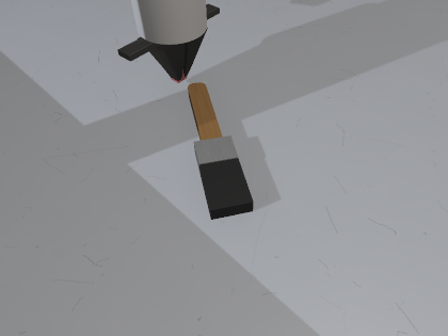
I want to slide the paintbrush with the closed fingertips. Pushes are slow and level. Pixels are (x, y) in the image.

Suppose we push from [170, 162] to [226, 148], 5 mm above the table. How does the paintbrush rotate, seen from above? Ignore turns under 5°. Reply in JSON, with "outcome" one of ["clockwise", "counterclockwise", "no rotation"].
{"outcome": "counterclockwise"}
